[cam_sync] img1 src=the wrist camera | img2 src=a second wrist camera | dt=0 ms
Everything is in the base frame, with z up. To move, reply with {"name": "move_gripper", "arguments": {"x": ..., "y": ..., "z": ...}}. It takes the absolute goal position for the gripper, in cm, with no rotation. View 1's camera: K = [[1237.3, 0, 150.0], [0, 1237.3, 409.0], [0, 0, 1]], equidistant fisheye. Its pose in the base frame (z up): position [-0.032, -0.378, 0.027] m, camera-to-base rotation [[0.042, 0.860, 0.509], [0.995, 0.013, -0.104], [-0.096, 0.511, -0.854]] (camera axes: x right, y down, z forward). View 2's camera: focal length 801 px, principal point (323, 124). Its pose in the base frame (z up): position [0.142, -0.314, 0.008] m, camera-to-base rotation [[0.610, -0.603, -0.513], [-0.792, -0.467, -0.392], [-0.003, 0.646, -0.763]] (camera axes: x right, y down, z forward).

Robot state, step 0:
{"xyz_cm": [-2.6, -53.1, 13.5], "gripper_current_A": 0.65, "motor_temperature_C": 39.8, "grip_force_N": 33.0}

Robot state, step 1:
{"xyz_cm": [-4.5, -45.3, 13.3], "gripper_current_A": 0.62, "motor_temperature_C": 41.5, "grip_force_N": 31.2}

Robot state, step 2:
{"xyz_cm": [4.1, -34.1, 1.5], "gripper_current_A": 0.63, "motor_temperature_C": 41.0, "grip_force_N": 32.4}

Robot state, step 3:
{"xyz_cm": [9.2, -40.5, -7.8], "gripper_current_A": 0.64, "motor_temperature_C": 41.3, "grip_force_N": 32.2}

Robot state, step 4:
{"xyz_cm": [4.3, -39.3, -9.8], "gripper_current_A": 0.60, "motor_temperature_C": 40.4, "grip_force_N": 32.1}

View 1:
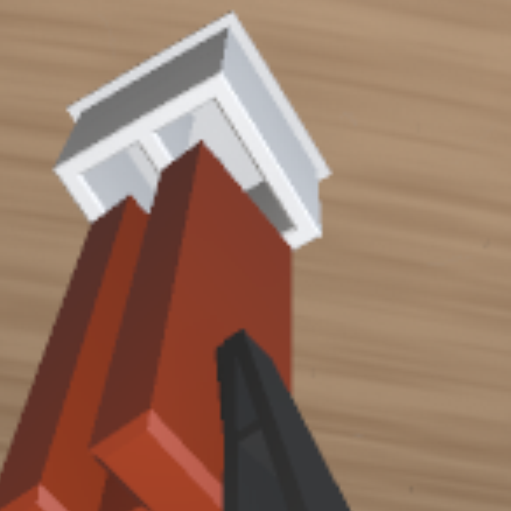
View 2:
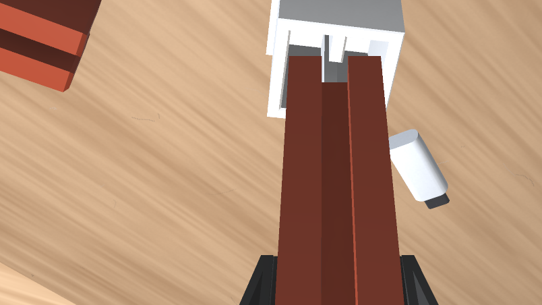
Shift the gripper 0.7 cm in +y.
{"name": "move_gripper", "arguments": {"x": 4.3, "y": -38.6, "z": -9.8}}

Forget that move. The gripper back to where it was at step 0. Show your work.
Now at [4.3, -39.3, -9.8]
Move by [-6.9, -13.8, 23.3]
x: 4.3 - 6.9 = -2.6
y: -39.3 - 13.8 = -53.1
z: -9.8 + 23.3 = 13.5
Answer: {"name": "move_gripper", "arguments": {"x": -2.6, "y": -53.1, "z": 13.5}}

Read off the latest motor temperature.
40.4 C
